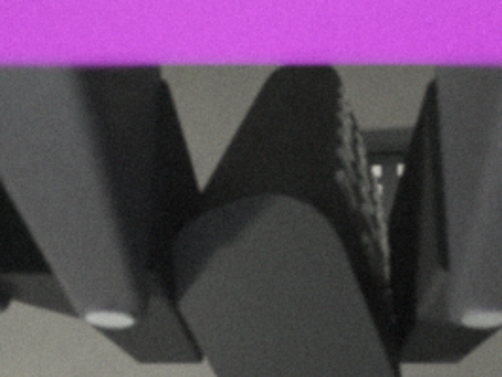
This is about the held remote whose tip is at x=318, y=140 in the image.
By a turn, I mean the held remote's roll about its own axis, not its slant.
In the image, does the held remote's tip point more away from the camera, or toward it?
away
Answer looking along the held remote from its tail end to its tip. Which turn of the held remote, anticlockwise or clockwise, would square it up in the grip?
clockwise
